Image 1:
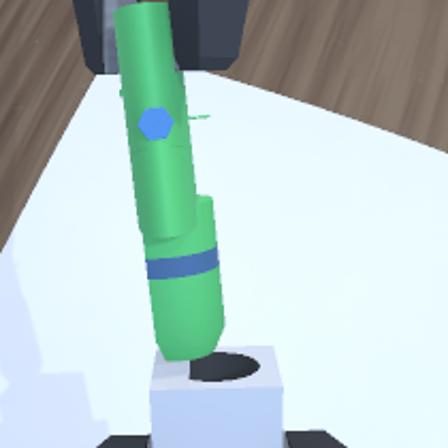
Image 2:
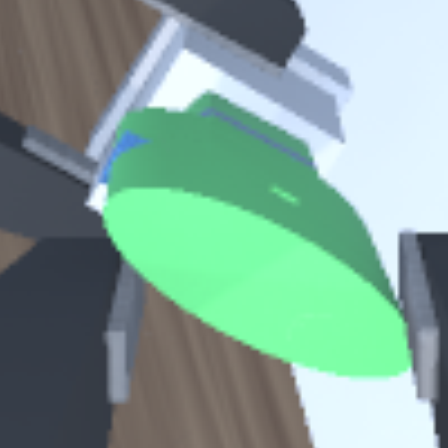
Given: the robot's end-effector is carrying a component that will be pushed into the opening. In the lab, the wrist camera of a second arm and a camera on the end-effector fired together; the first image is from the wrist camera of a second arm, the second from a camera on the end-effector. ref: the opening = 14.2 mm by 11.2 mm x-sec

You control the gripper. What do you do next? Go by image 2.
Swing the component's back end 4° away from the viewer, pivoting on its leading end. Roll it 2° clockwise, as seen from its back end. Move the component 2.3 mm to the left and 4.4 mm away from the viewer. Then slide it straight in.
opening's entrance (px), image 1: (215, 366)
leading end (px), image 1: (183, 350)
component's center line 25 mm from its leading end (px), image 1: (165, 193)
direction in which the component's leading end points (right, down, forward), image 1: [0.10, 0.92, 0.37]
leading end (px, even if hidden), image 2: (238, 142)
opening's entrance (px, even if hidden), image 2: (215, 174)
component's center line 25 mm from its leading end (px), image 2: (247, 198)
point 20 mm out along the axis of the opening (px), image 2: (212, 233)
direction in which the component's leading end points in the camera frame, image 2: [-0.01, -0.22, 0.98]
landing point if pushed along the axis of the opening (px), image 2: (238, 135)
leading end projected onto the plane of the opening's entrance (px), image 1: (184, 367)
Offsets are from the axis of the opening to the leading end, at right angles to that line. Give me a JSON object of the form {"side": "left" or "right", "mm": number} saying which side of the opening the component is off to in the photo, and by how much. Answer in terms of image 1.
{"side": "left", "mm": 4.9}
